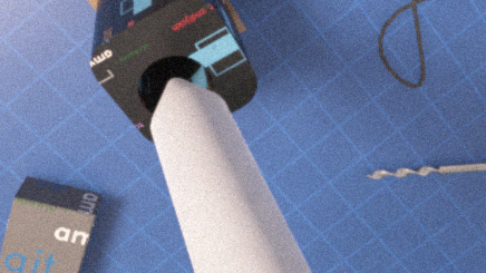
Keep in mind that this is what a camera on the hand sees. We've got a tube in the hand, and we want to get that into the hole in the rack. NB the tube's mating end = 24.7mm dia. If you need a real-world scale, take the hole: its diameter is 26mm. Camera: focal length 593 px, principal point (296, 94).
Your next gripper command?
Swing the tube's rear end 7 degrees left and 4 degrees closer to the camera, pivoting on its tip. Move the tube 3.8 mm farther from the camera. Then slide it straight in.

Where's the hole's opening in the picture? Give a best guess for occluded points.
(175, 88)

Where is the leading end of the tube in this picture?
(176, 85)

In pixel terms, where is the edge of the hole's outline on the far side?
(180, 119)

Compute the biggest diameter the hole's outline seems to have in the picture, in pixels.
75 px

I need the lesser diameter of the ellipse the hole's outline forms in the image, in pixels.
64 px

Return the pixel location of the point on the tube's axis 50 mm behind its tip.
(213, 178)

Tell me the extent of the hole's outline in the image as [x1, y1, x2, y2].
[138, 55, 212, 119]

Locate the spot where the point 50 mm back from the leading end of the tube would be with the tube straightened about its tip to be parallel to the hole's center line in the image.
(189, 173)

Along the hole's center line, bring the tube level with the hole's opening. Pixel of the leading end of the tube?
(175, 79)
